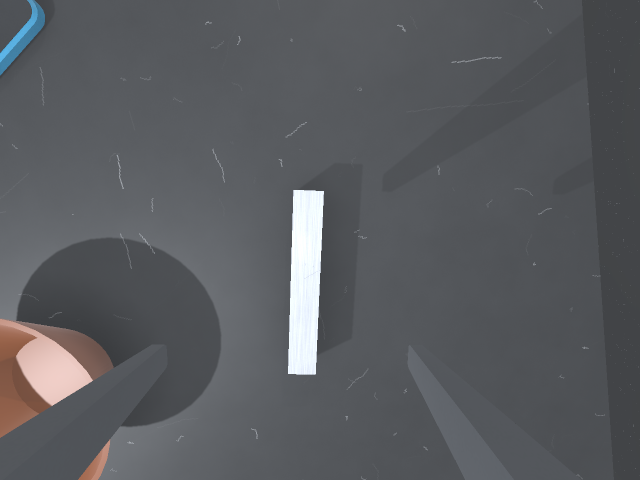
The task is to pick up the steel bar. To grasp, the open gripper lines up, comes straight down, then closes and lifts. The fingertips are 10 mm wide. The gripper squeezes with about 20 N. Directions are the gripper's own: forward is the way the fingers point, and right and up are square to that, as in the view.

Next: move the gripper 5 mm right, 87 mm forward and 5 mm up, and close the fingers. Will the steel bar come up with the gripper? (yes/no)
yes

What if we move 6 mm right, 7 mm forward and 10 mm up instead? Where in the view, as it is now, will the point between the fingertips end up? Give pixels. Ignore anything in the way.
[303, 325]

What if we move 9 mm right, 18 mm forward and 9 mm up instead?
[310, 317]

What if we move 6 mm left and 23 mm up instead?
[273, 303]

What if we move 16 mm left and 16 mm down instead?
[252, 387]
